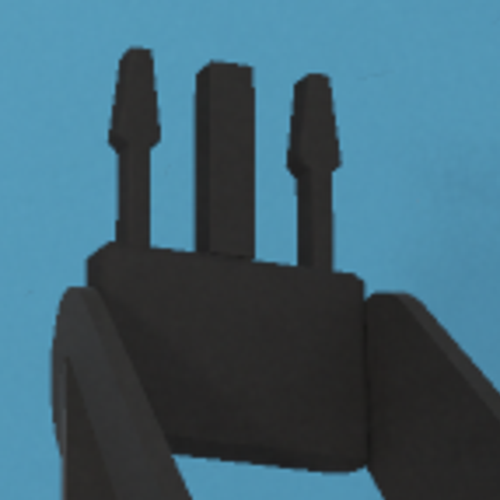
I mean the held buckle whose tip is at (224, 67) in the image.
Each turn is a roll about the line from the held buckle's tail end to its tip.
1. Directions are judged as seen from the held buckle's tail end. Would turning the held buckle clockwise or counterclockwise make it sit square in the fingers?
counterclockwise

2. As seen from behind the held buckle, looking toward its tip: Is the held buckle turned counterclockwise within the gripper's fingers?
no

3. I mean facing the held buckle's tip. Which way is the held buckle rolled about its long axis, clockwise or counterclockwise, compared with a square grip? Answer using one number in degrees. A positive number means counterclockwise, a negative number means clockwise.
6

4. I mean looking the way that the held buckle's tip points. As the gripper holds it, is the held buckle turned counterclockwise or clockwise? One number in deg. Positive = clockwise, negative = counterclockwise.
6
